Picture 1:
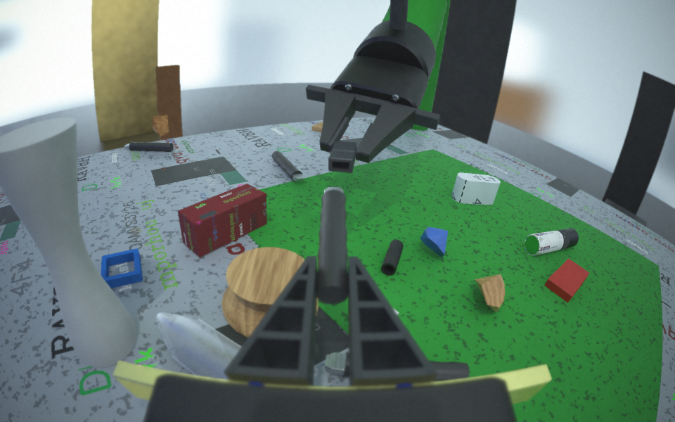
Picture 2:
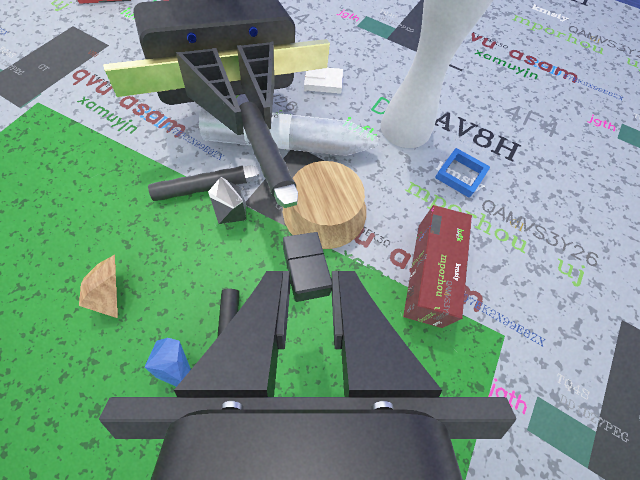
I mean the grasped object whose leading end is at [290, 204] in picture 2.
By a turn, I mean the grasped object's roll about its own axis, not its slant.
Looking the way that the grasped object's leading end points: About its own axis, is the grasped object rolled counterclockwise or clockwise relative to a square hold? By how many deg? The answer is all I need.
0°
